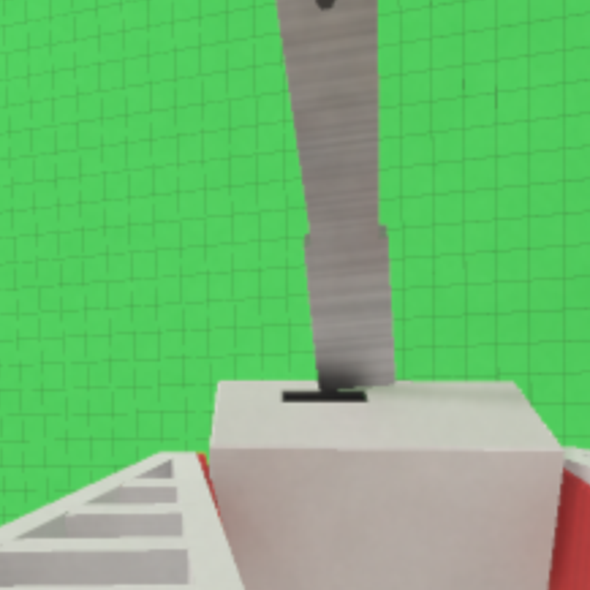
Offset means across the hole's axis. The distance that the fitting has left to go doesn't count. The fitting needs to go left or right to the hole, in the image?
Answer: Left
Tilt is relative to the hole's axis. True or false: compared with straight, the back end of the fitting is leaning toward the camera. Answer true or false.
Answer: true
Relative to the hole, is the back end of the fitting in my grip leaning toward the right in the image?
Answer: No
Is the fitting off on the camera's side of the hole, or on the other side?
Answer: the other side
